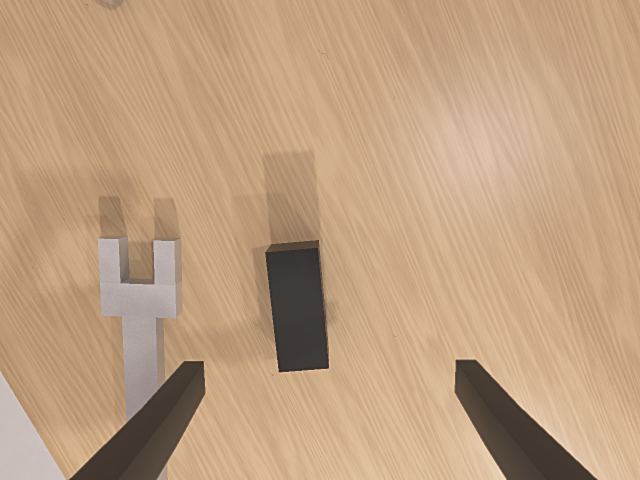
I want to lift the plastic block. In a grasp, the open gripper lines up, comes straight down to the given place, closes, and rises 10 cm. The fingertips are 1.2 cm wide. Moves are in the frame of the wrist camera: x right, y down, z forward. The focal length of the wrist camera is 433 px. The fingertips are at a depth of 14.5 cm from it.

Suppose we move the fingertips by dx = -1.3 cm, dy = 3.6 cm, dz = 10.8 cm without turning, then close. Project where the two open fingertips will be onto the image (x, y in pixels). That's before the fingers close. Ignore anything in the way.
(232, 380) and (375, 379)

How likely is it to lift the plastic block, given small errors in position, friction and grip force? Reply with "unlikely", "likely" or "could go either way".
unlikely
